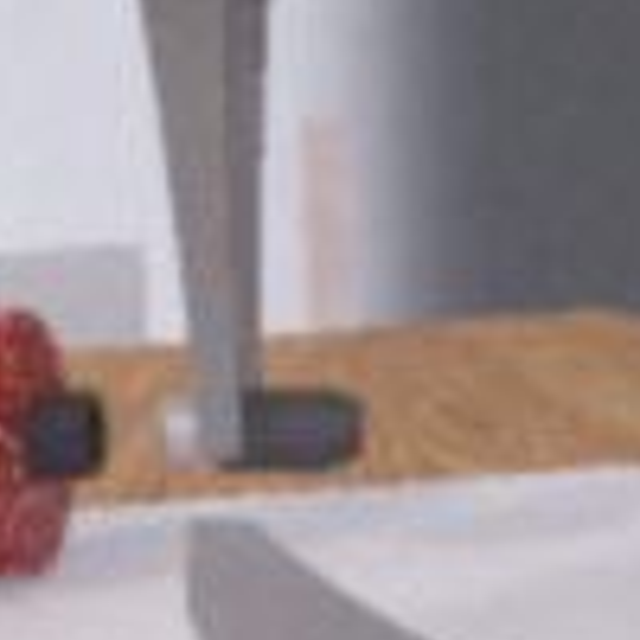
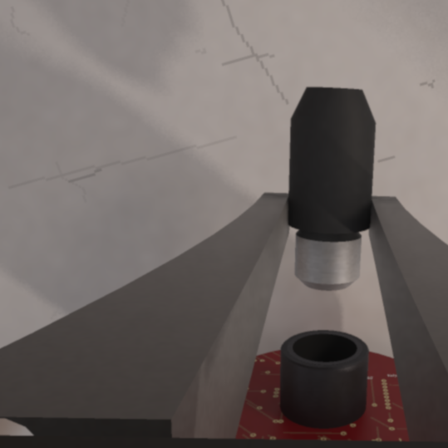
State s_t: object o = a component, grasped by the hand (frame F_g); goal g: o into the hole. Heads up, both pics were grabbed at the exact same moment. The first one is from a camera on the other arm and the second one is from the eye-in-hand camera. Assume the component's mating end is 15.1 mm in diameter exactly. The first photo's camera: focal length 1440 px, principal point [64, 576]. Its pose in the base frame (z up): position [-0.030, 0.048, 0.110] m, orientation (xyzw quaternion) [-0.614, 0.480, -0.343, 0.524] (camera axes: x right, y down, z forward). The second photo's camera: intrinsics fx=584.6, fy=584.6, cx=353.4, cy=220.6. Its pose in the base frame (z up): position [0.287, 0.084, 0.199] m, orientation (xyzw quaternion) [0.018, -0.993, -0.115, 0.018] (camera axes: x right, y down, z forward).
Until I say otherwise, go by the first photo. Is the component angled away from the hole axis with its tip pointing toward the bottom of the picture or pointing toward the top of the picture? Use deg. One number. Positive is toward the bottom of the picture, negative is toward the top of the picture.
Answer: -2

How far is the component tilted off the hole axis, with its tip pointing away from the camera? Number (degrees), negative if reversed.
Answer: 0
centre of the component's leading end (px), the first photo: [163, 431]
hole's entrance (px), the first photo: [96, 433]
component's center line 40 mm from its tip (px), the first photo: [341, 429]
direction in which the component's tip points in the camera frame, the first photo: [-0.95, -0.02, 0.32]
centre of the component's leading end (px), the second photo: [326, 283]
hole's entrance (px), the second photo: [324, 347]
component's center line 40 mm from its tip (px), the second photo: [333, 108]
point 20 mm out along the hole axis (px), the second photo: [327, 267]
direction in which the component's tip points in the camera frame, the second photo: [-0.05, 0.98, 0.19]
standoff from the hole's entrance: 16.1 mm
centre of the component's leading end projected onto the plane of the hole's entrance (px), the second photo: [324, 347]
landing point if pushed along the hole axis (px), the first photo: [96, 434]
